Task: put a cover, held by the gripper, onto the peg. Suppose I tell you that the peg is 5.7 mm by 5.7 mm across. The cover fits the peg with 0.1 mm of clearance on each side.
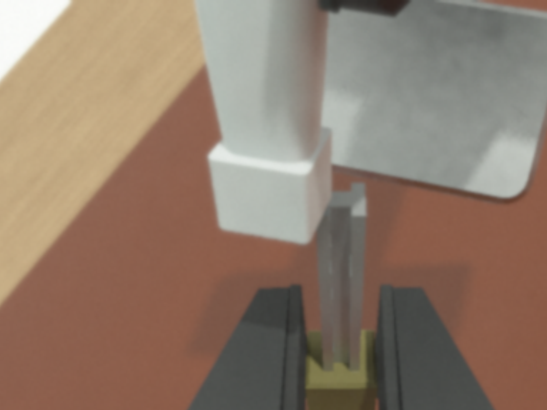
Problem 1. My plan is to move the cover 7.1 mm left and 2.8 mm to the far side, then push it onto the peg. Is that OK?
No. That move goes the wrong way. Swing the cover's tail end 2° left and 8° to the near side, pivoting on its leading end. Roll it 14° counterclockwise, as seen from its tail end. Shift the cover 7.1 mm right and 2.8 mm to the far side. Then guide it straight on.
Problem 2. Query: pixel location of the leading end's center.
(277, 212)
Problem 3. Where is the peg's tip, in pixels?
(340, 198)
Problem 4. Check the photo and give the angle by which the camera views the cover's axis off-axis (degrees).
56
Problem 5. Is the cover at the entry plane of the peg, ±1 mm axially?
Yes
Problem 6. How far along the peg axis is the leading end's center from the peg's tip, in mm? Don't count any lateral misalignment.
0.8 mm
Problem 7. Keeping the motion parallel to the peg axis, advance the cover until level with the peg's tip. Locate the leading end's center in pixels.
(278, 218)
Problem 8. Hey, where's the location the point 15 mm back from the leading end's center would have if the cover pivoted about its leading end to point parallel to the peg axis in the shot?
(261, 82)
